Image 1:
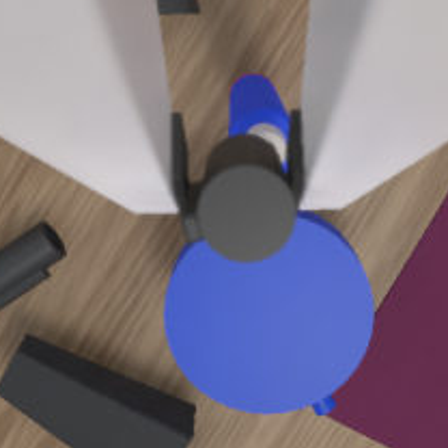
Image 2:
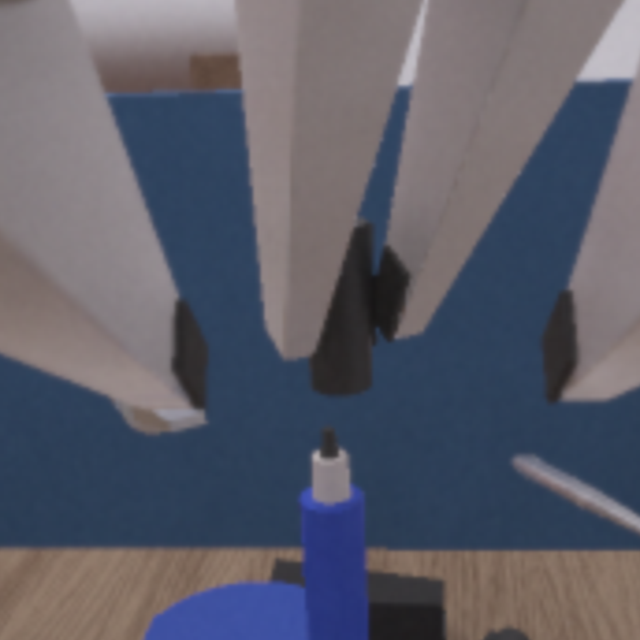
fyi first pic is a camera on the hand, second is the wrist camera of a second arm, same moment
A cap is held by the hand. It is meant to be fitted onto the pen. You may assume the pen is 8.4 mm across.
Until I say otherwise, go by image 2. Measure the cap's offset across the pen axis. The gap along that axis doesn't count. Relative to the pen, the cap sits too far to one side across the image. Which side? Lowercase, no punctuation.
right

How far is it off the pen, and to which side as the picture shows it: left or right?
3.2 mm to the right

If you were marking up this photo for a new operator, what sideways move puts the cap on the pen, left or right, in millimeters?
Left, 3.2 mm

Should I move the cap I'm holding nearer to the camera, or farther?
I should move it nearer.
